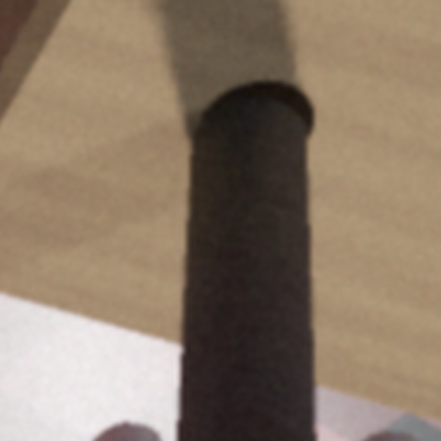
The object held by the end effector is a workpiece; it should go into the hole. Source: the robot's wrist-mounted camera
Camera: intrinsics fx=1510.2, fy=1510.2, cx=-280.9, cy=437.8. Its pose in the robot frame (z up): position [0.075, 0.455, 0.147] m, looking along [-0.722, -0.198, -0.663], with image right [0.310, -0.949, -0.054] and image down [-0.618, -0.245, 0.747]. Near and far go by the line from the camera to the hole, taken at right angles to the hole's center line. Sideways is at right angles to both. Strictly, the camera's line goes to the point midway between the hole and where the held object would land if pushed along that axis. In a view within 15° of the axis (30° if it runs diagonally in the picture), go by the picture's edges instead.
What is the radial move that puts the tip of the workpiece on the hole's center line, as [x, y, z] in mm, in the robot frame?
[1.0, -0.1, 0.0]
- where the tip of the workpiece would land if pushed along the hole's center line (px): (246, 137)
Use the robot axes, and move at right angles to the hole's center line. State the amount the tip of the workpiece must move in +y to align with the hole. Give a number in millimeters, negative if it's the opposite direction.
-0.1
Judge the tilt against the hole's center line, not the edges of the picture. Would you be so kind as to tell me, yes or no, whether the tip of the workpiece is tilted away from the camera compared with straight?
Yes
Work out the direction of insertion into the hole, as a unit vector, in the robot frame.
[0.00, 0.00, -1.00]
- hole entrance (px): (254, 128)
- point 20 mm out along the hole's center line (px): (302, 293)
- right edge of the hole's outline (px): (314, 108)
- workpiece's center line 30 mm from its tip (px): (245, 397)
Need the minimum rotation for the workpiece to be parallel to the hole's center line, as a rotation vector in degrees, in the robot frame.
[10, 3, 0]
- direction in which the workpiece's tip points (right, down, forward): [0.24, -0.72, 0.65]
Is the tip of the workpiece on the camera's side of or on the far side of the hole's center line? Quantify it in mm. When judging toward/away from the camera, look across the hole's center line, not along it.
far side, 0.6 mm
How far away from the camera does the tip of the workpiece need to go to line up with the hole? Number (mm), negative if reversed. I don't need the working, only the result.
-0.6
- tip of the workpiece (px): (248, 144)
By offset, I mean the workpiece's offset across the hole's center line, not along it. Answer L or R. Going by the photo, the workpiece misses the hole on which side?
L
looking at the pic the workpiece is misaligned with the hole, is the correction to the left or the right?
to the right
